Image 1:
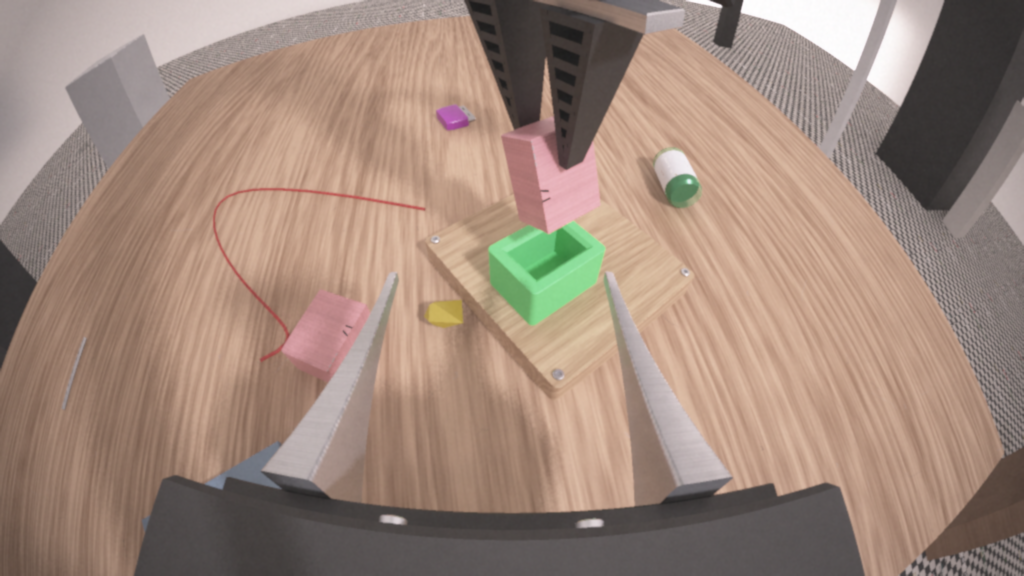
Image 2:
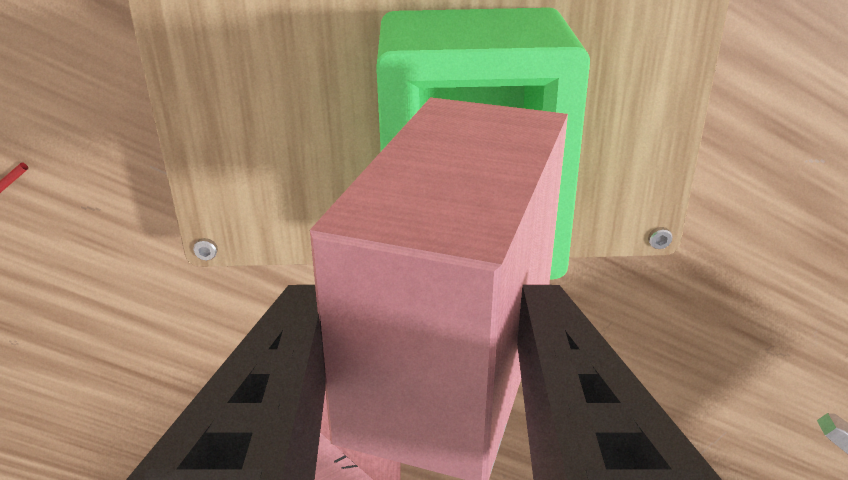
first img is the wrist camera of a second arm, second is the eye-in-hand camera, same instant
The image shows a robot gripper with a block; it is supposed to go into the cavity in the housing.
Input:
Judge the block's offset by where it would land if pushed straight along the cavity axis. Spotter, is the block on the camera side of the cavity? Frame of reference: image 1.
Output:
No
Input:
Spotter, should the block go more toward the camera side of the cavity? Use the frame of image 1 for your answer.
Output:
Yes
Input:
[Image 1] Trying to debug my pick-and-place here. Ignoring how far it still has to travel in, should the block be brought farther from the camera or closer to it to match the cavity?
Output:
Closer
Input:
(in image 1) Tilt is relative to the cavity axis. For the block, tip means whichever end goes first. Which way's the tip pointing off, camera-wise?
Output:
Toward the camera.
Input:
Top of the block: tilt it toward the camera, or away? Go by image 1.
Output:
Toward
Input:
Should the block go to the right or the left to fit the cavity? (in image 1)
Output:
It should go to the left.
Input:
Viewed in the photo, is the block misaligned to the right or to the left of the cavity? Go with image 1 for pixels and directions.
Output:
Right
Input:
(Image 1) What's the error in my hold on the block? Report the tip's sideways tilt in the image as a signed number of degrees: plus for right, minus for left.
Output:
14°
